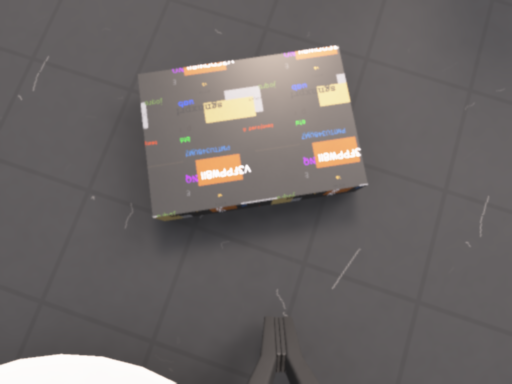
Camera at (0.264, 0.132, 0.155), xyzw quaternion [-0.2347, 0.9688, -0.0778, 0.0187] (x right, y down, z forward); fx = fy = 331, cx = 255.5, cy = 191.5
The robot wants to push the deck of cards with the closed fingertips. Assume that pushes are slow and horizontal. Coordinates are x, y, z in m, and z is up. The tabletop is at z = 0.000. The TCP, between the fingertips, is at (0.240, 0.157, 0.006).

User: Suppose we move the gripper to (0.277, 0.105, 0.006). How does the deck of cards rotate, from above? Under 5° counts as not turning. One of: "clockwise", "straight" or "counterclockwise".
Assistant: straight
